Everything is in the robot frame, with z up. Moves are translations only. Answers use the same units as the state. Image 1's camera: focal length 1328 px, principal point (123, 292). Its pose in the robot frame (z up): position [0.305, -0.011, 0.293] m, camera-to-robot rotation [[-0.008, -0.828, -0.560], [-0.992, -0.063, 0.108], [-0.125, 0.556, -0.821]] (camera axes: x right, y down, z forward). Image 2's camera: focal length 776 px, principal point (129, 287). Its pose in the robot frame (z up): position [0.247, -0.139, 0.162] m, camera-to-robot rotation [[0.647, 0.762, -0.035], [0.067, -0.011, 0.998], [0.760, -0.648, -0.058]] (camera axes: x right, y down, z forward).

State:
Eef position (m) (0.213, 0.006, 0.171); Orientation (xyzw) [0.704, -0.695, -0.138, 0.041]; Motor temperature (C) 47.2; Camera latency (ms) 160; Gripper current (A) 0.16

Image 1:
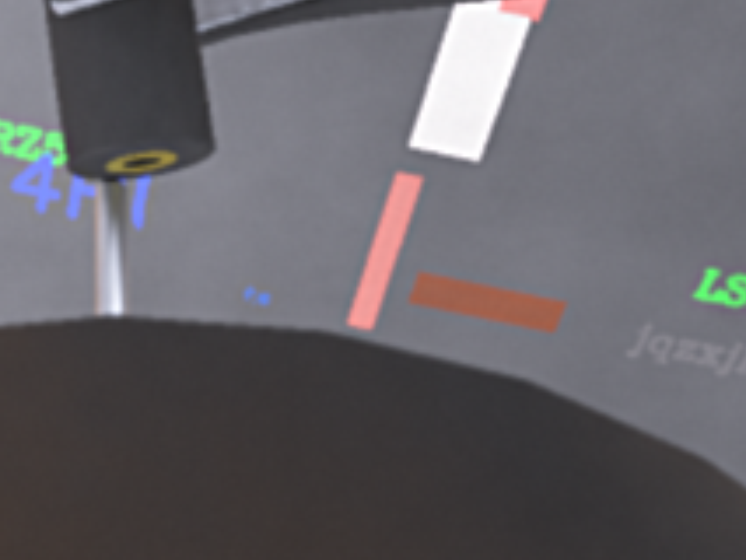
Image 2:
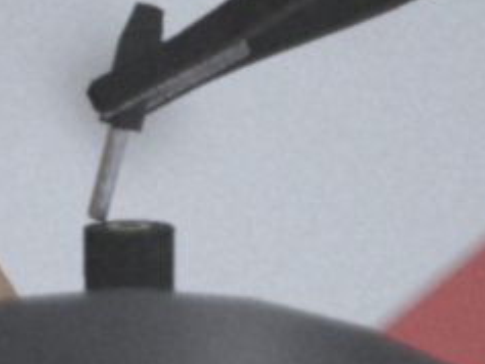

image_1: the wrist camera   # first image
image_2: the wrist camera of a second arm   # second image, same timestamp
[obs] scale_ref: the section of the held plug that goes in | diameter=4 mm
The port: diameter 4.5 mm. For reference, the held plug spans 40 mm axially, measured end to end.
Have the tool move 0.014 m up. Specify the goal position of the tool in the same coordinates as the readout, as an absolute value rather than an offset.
(0.213, 0.006, 0.185)
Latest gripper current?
0.16 A
